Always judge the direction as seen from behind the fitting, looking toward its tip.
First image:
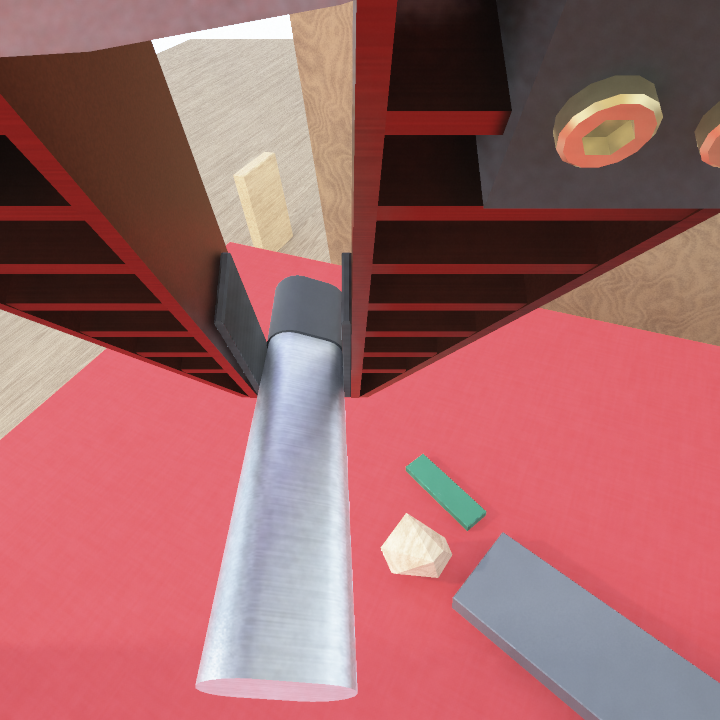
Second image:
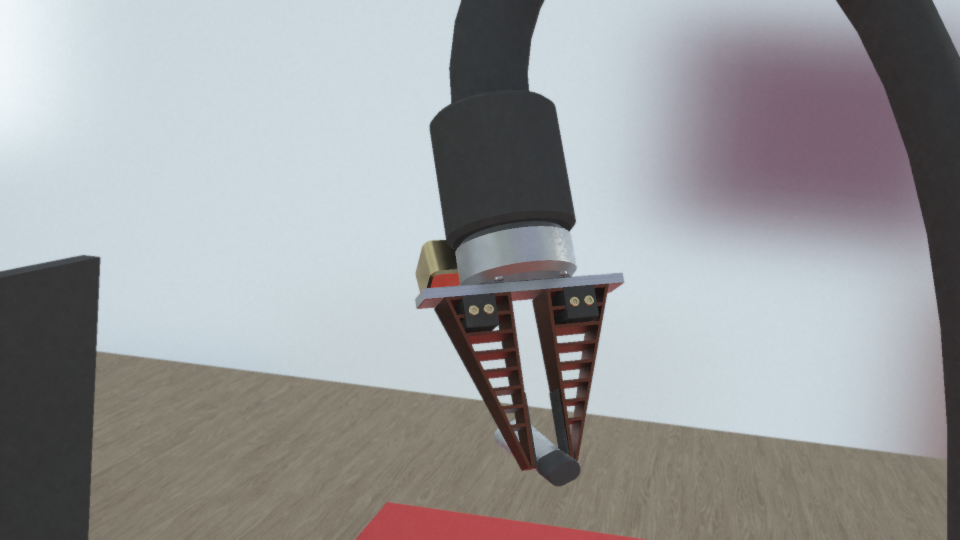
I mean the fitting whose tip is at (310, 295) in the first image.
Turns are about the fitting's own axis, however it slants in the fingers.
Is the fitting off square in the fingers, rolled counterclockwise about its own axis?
No
